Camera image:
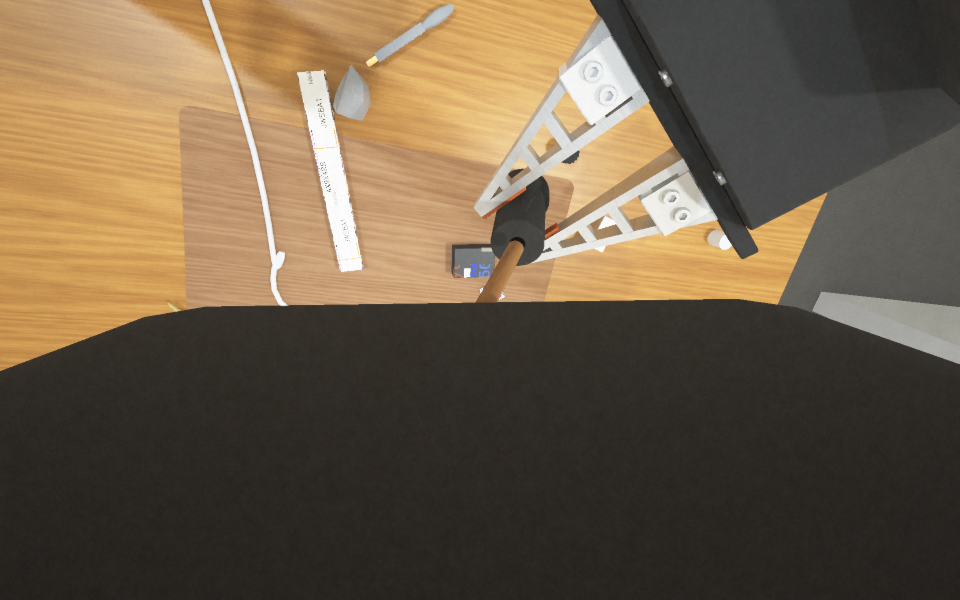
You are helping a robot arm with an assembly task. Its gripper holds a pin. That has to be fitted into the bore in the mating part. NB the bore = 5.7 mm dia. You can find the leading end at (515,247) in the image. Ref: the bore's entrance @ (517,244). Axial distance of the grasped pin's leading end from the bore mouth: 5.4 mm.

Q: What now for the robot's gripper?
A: Tilt the pin's tail end 11.3° to the right and 2.2° further from the camera, pivoting on its leading end. Move the pin 1.8 mm further from the camera. Then slide it straight in.

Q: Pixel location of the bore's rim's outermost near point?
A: (518,237)

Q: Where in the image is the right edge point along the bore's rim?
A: (525,245)

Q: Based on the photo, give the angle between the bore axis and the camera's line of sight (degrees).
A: 31.8

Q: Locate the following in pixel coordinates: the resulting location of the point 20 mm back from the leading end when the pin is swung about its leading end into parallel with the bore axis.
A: (511,284)

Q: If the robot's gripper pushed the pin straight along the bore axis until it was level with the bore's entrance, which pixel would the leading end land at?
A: (516,239)

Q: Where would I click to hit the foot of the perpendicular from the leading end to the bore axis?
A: (516,252)

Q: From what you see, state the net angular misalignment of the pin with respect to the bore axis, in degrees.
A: 11.5
